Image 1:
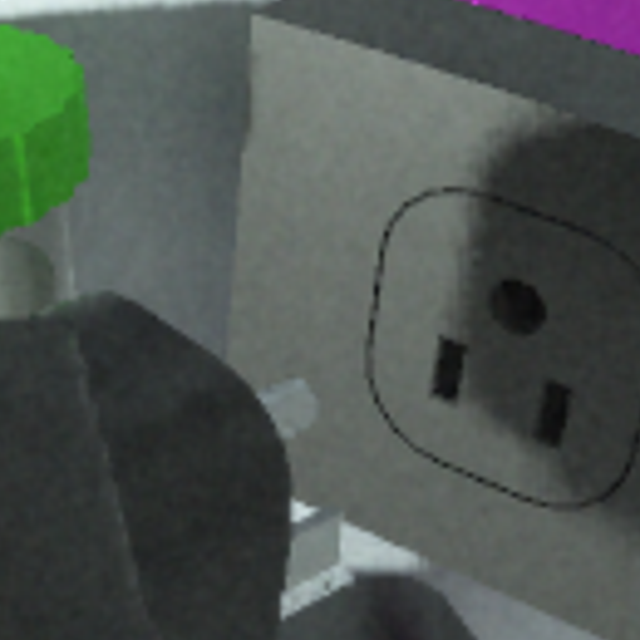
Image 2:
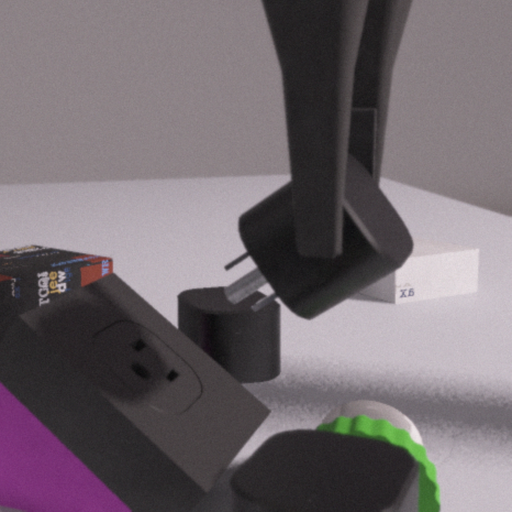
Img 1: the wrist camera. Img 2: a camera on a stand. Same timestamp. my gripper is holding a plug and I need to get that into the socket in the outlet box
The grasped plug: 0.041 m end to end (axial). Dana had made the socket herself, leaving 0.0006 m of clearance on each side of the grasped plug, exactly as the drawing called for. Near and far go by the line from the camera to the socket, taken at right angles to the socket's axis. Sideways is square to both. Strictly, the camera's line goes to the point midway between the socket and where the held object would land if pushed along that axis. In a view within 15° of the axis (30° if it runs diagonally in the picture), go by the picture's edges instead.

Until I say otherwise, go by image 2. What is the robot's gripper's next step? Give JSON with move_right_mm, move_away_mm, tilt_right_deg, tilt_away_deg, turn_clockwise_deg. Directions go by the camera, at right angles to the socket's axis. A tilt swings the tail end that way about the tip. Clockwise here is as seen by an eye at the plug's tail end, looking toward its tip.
{"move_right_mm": -5.8, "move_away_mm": 5.9, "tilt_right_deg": -17, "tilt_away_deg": 3, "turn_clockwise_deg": 0}
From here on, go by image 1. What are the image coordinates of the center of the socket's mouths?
[507, 353]
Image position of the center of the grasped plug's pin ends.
[296, 453]
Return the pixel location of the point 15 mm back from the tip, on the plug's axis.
[171, 512]
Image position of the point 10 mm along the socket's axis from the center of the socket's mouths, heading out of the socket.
[468, 395]
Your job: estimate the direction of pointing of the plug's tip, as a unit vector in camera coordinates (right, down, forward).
[0.81, -0.40, 0.43]
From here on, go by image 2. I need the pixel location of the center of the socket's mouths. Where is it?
[148, 364]
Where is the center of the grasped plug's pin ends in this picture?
[235, 291]
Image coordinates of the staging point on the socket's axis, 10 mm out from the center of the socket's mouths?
[168, 340]
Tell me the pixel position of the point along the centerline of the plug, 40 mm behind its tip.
[369, 206]
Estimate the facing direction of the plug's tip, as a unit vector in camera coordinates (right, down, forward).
[-0.68, 0.53, 0.51]
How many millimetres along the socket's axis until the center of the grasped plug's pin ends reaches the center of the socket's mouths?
36.0 mm
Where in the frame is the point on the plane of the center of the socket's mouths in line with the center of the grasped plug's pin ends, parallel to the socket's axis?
[158, 385]
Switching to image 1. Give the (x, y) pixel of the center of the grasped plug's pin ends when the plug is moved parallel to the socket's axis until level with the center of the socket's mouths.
[461, 291]
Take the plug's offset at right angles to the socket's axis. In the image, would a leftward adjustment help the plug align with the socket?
No
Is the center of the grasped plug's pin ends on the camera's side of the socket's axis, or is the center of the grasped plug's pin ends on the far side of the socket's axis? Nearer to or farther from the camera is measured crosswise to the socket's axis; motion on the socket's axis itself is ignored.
camera's side
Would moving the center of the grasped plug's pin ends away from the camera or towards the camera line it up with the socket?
away
